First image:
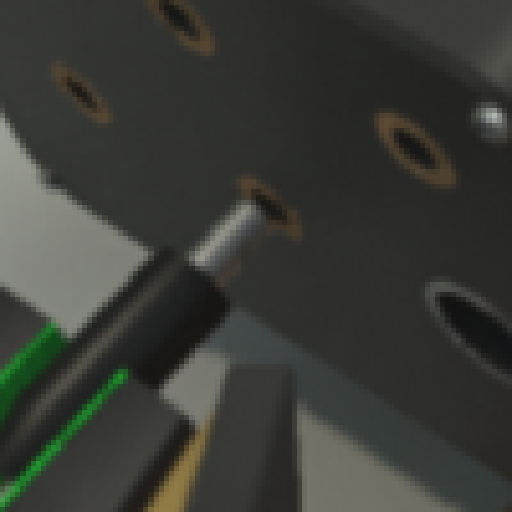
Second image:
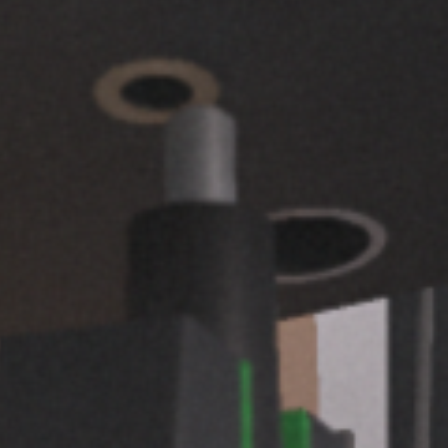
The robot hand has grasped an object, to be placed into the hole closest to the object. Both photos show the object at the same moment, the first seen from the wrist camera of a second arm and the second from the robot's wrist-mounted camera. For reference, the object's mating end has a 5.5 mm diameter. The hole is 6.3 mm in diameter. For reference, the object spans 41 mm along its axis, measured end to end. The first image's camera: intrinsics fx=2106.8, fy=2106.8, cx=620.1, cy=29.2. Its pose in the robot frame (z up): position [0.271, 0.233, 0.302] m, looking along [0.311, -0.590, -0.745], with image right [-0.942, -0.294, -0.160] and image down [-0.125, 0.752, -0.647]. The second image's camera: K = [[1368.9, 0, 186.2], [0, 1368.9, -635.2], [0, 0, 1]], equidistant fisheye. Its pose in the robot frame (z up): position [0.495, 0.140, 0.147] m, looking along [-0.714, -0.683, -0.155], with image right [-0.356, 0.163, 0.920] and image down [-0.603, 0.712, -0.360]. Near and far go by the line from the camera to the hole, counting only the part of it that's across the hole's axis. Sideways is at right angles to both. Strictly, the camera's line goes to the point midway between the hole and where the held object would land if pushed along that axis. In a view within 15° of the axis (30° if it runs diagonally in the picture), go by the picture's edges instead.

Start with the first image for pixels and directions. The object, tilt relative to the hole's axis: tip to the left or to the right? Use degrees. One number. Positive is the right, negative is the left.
-1
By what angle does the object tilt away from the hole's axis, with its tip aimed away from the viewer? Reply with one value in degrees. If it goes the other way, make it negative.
-2
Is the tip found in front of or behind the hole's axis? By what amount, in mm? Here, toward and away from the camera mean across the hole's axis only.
In front, 3.4 mm
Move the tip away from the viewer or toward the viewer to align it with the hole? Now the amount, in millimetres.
Away, 3.4 mm
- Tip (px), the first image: (259, 211)
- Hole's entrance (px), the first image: (270, 207)
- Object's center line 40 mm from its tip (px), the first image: (15, 471)
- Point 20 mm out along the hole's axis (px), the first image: (154, 328)
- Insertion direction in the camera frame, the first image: [0.60, -0.66, 0.45]
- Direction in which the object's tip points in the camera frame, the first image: [0.60, -0.68, 0.42]
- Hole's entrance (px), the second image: (156, 93)
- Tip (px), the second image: (198, 116)
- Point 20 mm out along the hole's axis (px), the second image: (161, 305)
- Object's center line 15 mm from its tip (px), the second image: (199, 275)
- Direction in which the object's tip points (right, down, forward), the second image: [0.00, -0.47, 0.89]
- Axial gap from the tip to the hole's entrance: 2.3 mm
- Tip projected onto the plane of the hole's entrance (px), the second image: (197, 93)
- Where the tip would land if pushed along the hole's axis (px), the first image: (272, 198)
